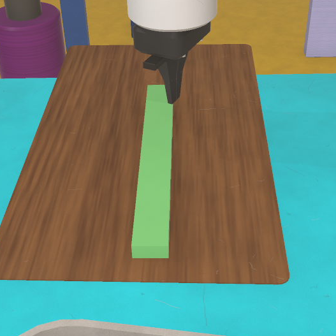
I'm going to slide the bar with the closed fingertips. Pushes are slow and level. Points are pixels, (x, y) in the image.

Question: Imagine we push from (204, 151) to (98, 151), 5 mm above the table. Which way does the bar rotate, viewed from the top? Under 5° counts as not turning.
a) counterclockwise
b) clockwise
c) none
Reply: a
